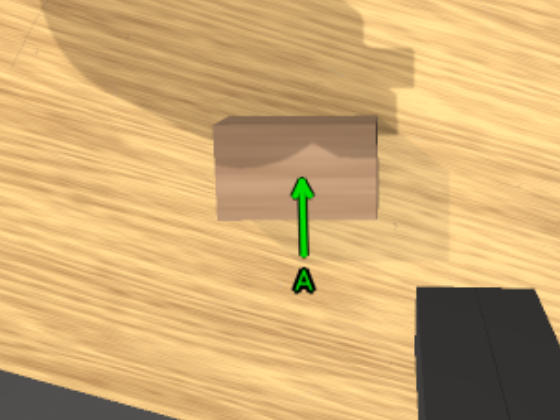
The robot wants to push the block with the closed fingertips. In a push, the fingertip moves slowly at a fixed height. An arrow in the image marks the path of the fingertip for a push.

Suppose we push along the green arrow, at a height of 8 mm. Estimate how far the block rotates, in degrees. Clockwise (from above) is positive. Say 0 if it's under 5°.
0
